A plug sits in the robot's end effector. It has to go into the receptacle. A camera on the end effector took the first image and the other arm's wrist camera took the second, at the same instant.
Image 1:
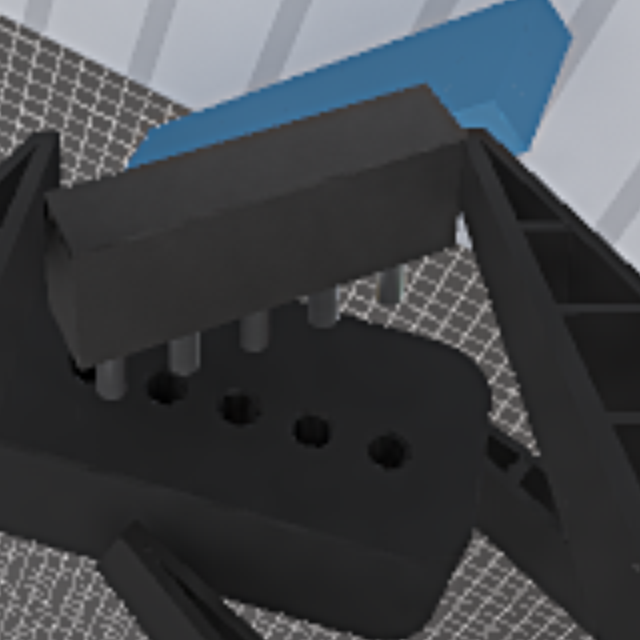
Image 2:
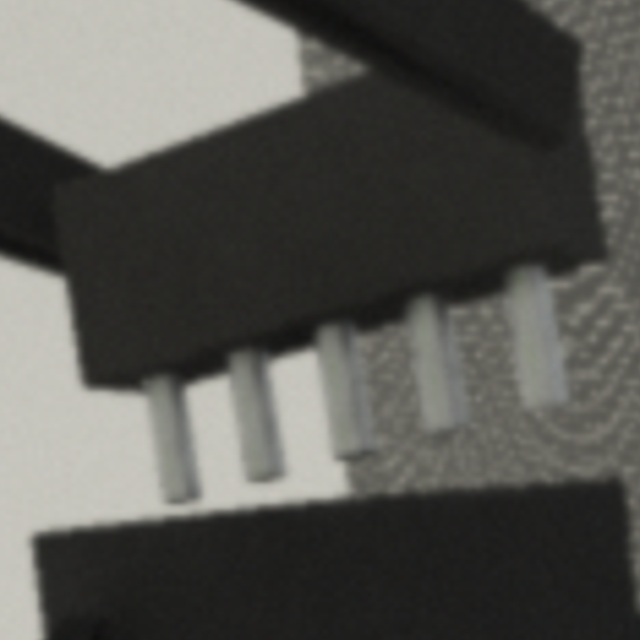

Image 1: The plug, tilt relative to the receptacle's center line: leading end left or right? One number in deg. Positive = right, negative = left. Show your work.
Leading end at (254, 340)
20 mm back along its center line: (258, 205)
If it were straight, that would be at (290, 213)
The difference has a component of 32.8 px left
At about 10.31 px/mm, that's 32.8 / 10.31 = 3.2 mm
Its rear end leans asin(3.2 / 20) = 9° that way, so its leading end points right
=> 9

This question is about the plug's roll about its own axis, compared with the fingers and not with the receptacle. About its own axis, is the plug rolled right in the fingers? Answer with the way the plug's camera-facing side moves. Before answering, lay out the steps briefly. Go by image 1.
Across its leading end, its midline runs from (98, 392) to (400, 291)
Square in the fingers, that would run from (88, 338) to (420, 341)
So it's rolled about 24° right
=> Yes

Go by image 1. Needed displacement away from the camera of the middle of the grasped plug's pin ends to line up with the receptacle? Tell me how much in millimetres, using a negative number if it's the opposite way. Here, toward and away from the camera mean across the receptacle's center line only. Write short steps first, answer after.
Image 1: leading end at (254, 340), receptacle at (239, 406)
Image 2: leading end at (354, 455), receptacle at (280, 510)
Let g be the gap along the axis, d the offset away from image 1's camera, and s the offset to the right in image 1
s ≈ -0.4 mm
In image 1 it looks 7.1 mm out along the axis: 0.6 g + 0.8 d = 7.1
In image 2 it looks 3.4 mm out along the axis: 1.0 g + 0.01 d - 0.02 s = 3.4
Solving: g = 3.3 mm, d = 6.4 mm
=> -6.4

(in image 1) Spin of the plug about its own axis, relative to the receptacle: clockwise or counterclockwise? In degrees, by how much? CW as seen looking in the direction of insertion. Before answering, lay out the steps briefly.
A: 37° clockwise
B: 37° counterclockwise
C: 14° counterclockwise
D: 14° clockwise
Across its leading end, its midline runs from (98, 392) to (400, 291)
Matched to the receptacle, that would run from (94, 311) to (419, 369)
So it's rolled about 37° counterclockwise
=> B
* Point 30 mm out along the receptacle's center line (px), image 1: (294, 213)
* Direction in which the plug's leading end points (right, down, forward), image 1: [-0.02, 0.75, 0.66]
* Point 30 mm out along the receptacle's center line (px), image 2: (232, 91)
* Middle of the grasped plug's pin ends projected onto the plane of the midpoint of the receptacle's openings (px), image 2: (359, 501)
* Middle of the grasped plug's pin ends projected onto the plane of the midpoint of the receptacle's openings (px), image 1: (249, 359)

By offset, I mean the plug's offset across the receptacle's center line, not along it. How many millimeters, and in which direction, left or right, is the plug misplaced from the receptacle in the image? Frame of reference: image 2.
5.8 mm, right

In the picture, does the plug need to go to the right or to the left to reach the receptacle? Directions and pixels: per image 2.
It needs to go to the left.
